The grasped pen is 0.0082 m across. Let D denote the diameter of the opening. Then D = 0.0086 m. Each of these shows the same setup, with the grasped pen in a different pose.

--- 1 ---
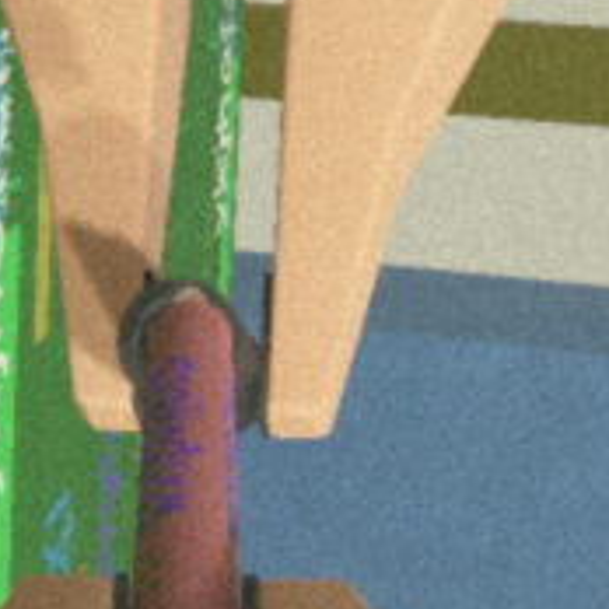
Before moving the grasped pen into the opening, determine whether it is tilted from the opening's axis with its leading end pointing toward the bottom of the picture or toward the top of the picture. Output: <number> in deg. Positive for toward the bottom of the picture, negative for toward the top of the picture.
-32.4
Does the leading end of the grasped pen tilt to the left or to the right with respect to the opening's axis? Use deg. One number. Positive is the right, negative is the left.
-5.7
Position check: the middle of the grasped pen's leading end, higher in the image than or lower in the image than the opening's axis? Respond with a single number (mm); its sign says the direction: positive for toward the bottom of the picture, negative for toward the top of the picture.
-5.2
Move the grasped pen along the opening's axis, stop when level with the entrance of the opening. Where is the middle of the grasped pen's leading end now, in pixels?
[195, 291]

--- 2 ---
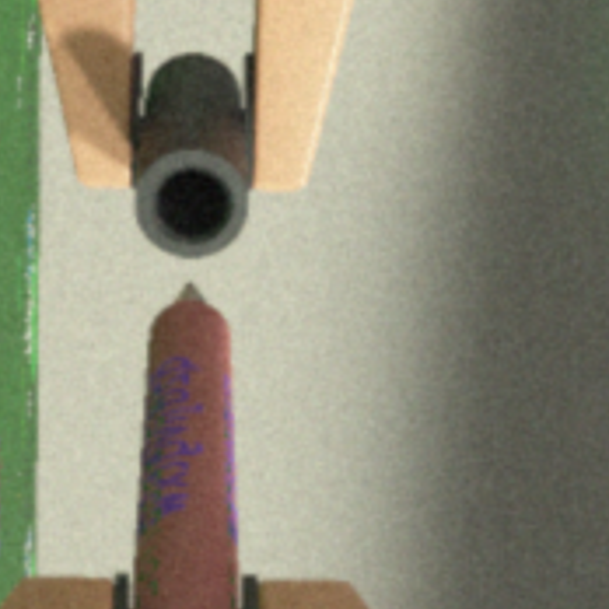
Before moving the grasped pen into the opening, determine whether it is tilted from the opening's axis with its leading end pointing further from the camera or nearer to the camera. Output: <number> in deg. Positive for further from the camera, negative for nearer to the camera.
0.0
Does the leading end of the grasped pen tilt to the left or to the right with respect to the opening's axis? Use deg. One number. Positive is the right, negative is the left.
0.0
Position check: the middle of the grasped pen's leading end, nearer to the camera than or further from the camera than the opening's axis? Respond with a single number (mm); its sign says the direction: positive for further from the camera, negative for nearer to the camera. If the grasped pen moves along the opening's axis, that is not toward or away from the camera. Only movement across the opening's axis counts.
0.0
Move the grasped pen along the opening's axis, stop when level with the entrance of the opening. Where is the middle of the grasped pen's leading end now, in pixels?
[191, 205]

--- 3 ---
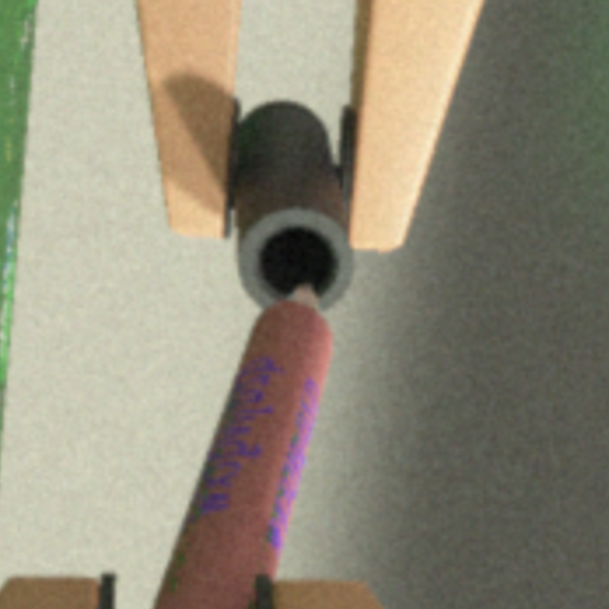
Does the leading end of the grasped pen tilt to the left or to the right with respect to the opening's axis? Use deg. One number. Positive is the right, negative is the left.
10.1
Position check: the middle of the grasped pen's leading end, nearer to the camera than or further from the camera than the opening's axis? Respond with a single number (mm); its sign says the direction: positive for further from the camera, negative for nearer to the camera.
-5.1
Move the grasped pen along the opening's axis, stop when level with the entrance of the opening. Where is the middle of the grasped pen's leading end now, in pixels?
[298, 221]

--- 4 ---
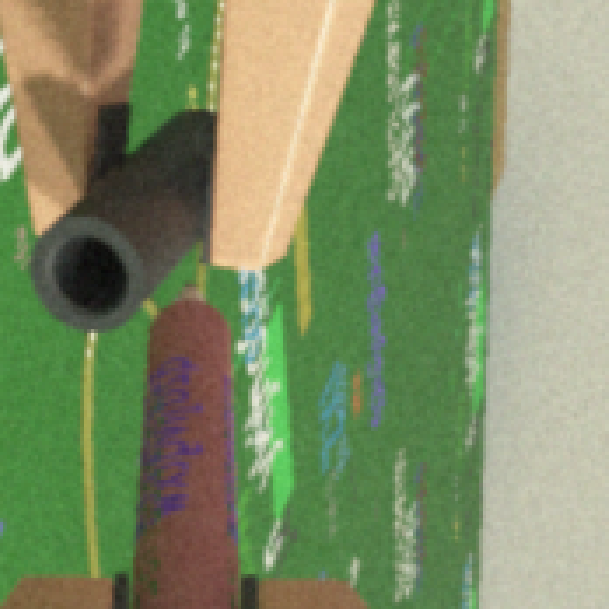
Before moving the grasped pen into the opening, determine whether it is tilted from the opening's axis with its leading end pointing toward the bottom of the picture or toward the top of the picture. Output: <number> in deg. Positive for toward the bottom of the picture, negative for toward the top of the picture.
-0.2
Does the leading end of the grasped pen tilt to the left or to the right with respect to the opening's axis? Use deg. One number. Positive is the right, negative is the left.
-18.1
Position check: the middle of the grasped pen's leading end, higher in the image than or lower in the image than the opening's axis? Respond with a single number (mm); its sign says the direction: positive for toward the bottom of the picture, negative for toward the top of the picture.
-2.2
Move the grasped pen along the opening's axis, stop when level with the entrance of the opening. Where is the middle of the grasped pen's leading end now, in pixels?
[201, 271]

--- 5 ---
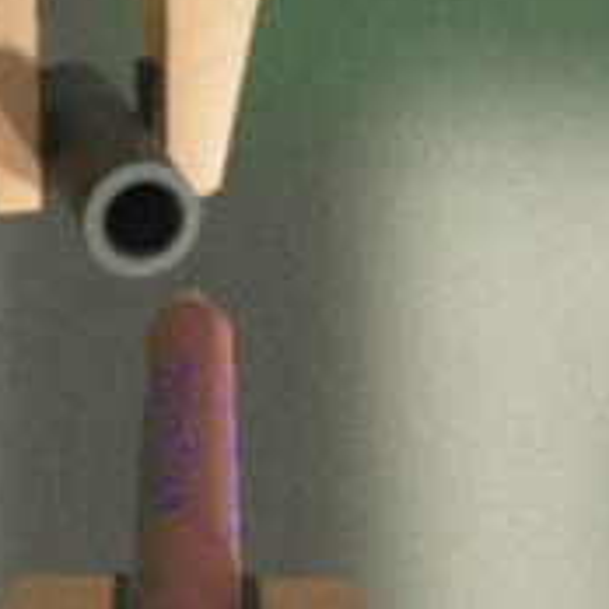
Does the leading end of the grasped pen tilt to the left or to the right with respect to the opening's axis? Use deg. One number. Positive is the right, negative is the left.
15.6
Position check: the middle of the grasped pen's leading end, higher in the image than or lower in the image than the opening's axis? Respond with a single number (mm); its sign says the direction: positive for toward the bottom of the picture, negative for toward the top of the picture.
1.5
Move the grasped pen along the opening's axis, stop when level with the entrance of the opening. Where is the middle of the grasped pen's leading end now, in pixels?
[154, 231]

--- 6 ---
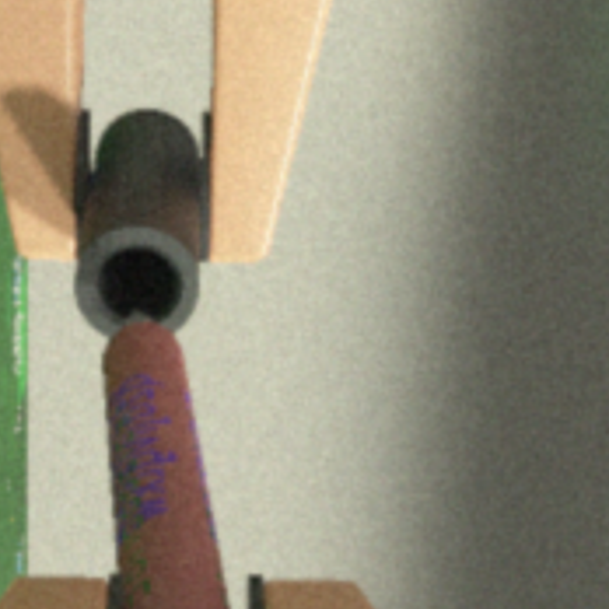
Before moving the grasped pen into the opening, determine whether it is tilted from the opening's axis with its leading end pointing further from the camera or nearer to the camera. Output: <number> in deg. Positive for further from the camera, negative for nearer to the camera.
3.3
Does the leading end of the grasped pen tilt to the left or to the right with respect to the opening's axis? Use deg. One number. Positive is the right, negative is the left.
-4.4
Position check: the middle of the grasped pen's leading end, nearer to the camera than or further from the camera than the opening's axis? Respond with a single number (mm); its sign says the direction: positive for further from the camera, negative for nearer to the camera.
1.8
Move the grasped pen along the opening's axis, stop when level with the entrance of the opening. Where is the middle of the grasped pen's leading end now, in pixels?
[137, 301]

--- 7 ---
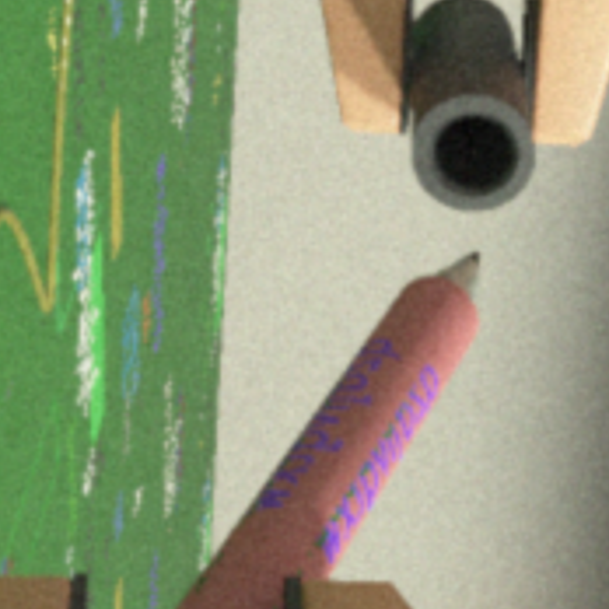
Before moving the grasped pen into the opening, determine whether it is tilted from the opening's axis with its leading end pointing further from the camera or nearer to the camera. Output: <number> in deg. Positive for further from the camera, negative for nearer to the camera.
-2.1
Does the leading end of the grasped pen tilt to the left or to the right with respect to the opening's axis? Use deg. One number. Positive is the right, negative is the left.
18.9
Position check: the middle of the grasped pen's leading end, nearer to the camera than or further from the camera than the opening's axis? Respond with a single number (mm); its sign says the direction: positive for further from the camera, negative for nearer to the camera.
4.8
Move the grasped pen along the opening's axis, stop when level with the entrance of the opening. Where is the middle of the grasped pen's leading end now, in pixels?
[471, 196]

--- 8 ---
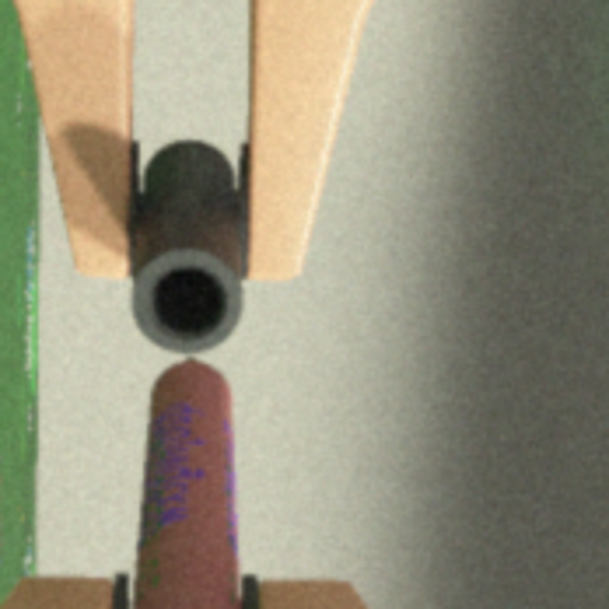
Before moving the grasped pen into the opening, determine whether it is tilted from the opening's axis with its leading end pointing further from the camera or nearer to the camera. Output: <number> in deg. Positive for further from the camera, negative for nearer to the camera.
7.8
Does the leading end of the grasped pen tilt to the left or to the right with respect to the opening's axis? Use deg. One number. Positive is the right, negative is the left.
0.3
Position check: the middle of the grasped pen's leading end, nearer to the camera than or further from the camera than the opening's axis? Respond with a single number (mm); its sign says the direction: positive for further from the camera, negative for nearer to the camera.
-5.2
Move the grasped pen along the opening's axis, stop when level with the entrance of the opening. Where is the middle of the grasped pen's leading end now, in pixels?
[193, 262]
